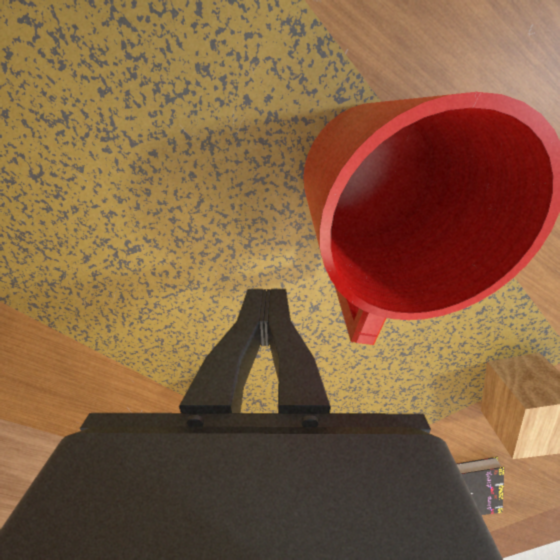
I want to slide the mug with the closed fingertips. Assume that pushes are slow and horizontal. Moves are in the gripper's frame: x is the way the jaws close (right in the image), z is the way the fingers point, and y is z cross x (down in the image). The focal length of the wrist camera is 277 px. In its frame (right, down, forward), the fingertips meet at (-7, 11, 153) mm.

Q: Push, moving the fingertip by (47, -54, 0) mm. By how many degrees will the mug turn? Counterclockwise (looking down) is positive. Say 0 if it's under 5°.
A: -18
